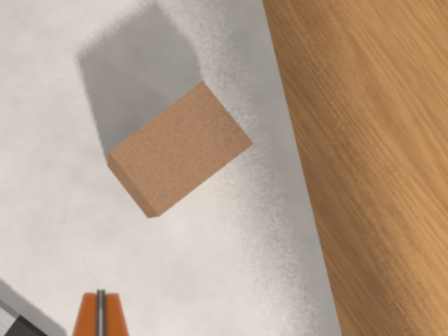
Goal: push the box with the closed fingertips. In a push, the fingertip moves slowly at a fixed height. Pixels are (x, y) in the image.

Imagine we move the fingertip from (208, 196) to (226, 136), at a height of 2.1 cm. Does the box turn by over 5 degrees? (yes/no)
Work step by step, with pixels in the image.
In the image, it goes mostly up.
The center of mass is at (172, 156).
The push's line passes right of the center of mass.
Pushing up, right of the center of mass, turns it counterclockwise.
Answer: yes
